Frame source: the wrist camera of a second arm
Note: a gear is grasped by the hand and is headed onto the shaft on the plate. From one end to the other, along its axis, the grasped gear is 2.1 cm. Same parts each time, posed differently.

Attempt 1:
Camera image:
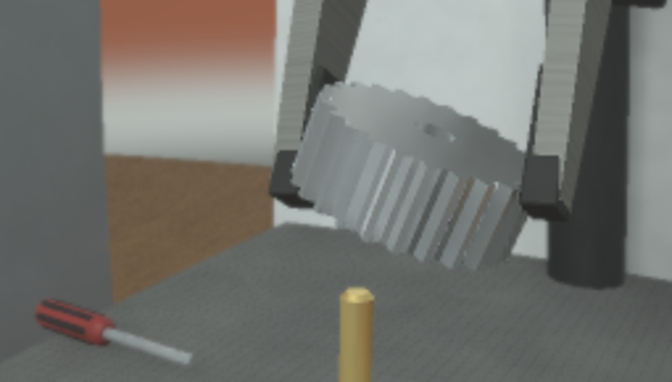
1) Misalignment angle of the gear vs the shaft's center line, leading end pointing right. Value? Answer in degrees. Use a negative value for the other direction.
-18

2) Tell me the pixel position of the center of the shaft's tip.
(357, 291)

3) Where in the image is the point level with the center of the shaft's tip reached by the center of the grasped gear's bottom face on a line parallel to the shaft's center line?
(399, 283)

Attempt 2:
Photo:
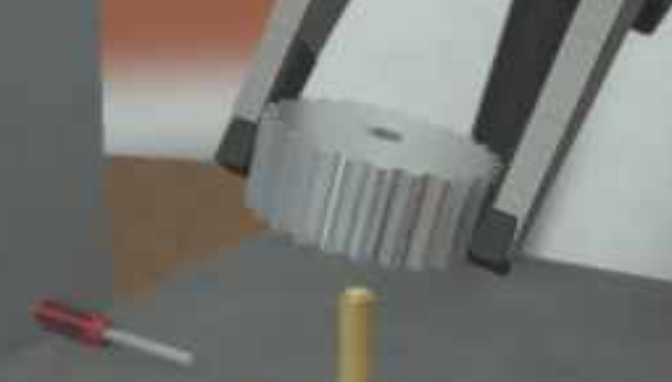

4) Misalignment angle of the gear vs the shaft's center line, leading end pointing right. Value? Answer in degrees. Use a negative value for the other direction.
-12

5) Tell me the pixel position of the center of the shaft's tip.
(357, 291)

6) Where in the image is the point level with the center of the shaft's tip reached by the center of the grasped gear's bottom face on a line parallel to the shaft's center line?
(361, 289)

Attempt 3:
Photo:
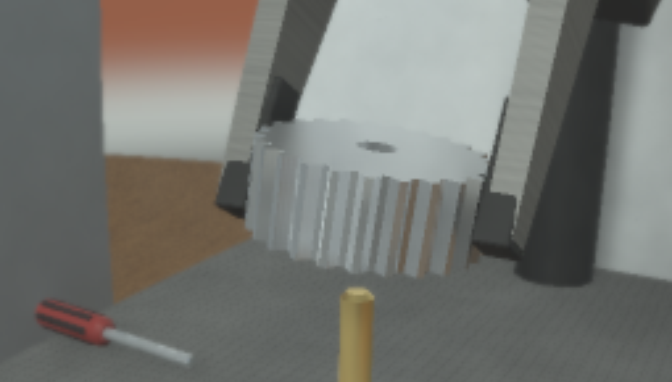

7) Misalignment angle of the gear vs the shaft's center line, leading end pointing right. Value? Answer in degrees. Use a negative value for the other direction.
-6

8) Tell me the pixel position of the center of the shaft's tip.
(357, 291)

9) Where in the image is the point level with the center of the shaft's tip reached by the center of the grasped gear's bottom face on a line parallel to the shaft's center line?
(363, 291)

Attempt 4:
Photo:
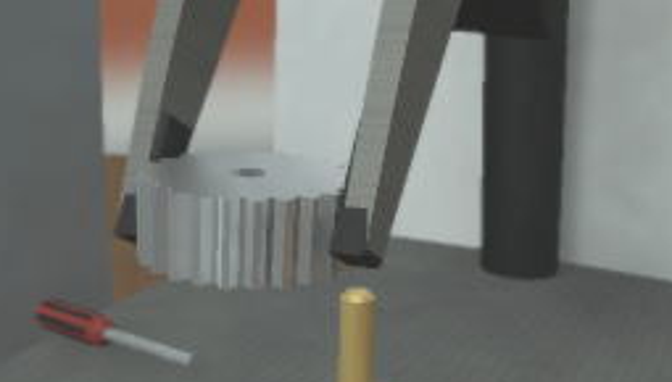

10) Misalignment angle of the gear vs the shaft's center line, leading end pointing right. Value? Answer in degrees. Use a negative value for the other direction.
-3

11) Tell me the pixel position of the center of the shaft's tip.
(357, 291)

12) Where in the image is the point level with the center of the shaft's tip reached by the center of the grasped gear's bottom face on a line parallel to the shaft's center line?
(247, 268)

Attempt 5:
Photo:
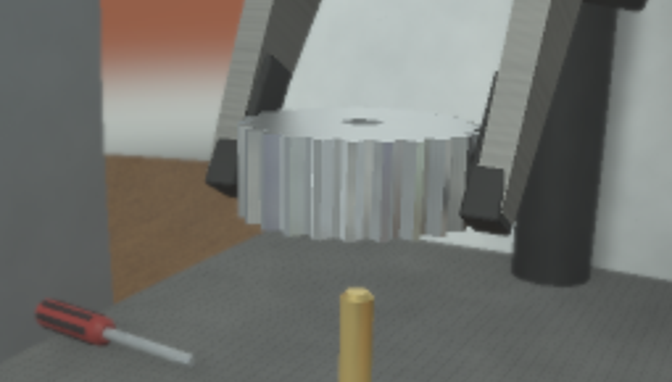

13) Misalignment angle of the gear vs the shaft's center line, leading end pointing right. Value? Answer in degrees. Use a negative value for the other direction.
0

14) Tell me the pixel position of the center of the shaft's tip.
(357, 291)

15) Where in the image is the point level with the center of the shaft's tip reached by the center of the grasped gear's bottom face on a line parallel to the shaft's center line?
(357, 291)

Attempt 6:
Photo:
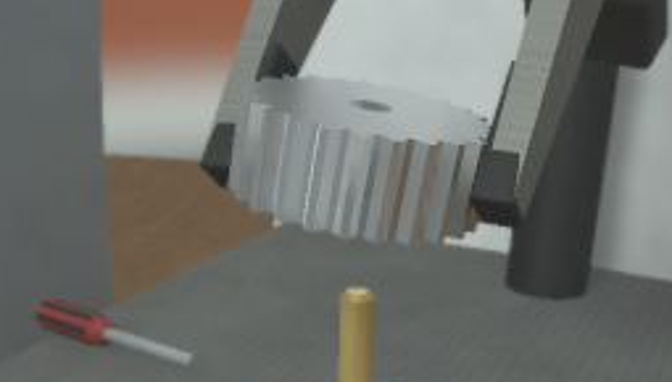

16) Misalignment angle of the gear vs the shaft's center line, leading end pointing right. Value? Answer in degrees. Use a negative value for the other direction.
-8

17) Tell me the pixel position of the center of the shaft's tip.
(357, 291)

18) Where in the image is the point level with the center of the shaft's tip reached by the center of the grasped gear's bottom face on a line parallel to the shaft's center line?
(352, 304)

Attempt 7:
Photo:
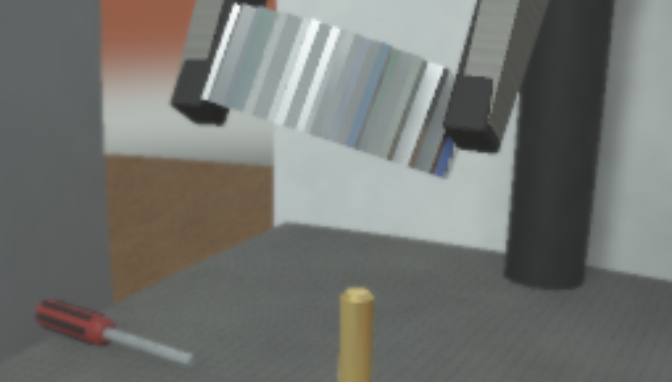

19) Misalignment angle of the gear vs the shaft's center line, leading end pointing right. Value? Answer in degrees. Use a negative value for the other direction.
-18

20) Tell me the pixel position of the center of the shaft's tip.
(357, 291)

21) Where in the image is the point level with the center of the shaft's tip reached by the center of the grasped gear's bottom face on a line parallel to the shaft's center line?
(322, 305)

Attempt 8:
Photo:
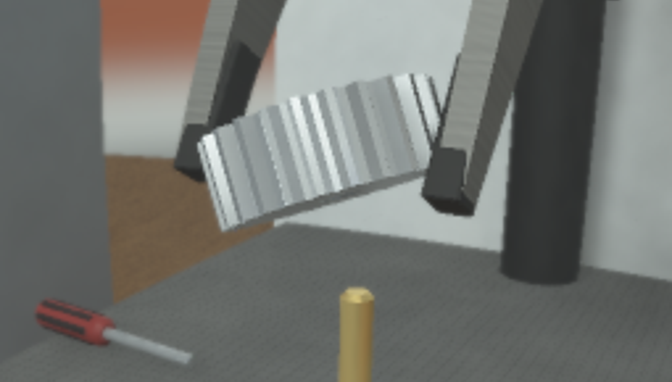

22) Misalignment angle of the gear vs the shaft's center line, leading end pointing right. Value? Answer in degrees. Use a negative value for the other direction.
17

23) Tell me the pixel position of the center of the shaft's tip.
(357, 291)

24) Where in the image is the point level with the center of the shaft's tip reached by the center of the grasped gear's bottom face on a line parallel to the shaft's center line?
(337, 291)
